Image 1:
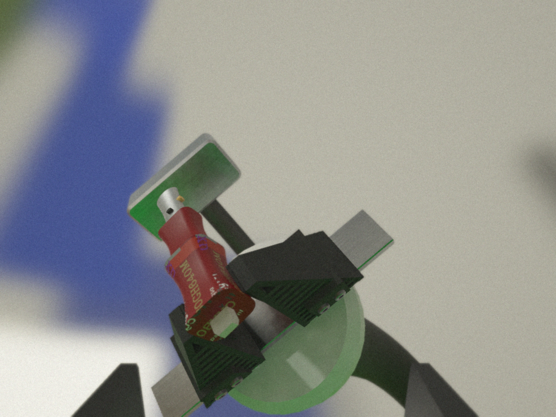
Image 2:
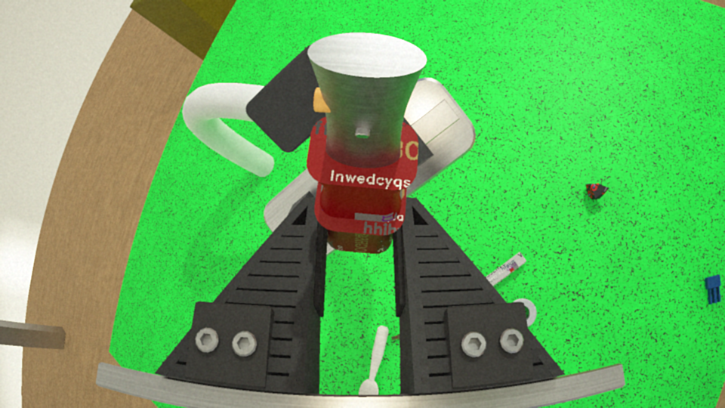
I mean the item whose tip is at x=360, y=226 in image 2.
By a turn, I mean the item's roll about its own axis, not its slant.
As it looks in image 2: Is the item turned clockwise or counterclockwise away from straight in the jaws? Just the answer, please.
Clockwise
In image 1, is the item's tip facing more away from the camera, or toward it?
Toward
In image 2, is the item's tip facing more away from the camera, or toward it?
Away
